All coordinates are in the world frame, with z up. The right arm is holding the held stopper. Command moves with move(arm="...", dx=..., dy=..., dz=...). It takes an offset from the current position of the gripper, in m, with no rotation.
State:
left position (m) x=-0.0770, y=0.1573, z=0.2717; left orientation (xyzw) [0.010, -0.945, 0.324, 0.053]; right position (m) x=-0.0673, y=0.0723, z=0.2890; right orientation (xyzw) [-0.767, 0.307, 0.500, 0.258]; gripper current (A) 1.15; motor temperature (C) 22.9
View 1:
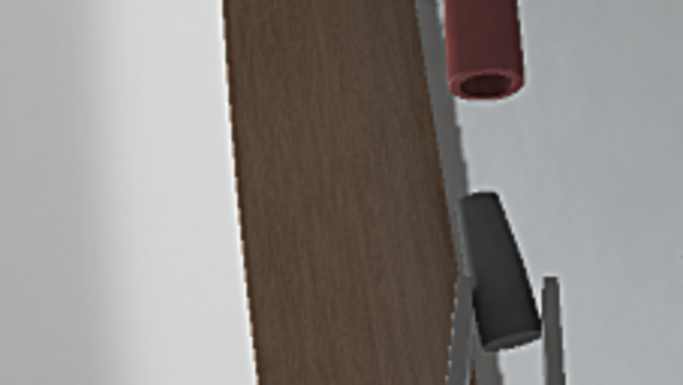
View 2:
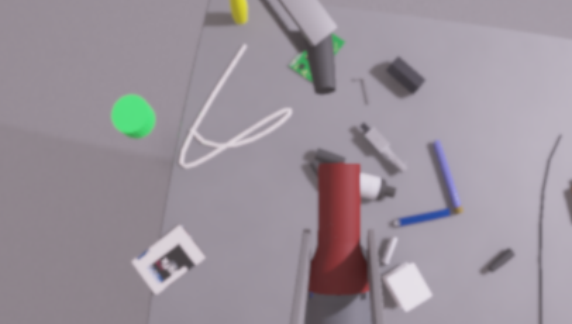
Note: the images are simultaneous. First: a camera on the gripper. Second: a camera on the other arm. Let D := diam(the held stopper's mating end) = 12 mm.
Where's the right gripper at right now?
x=-0.0673, y=0.0723, z=0.2890
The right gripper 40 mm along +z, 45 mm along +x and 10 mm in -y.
move(arm="right", dx=0.0450, dy=-0.0100, dz=0.0400)
